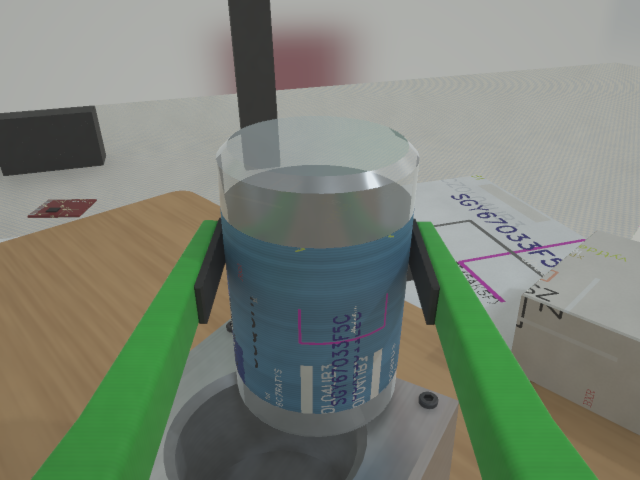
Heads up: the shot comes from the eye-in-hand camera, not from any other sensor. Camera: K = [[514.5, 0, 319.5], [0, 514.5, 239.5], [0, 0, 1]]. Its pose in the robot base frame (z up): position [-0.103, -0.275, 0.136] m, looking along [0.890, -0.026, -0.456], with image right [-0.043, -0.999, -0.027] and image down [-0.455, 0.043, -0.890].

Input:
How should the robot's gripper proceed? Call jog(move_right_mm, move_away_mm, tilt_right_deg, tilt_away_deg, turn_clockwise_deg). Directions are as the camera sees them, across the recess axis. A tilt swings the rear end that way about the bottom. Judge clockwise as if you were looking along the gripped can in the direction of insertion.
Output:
jog(-11.9, -13.7, -2, 3, 0)
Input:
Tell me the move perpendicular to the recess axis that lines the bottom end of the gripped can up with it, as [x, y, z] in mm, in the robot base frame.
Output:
[-14.3, 11.1, 0.0]
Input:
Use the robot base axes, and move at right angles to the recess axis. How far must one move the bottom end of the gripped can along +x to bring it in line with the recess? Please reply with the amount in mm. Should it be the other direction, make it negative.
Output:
-14.3
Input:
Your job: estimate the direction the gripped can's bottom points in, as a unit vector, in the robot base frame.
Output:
[0.04, 0.03, -1.00]
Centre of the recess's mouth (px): [266, 432]
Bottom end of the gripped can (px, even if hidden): [316, 378]
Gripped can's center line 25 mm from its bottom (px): [317, 291]
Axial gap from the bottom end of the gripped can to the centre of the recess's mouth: 1.0 mm
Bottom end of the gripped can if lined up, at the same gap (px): [266, 428]
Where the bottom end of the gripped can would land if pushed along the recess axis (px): [316, 381]
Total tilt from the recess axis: 3°
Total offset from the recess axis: 18.1 mm
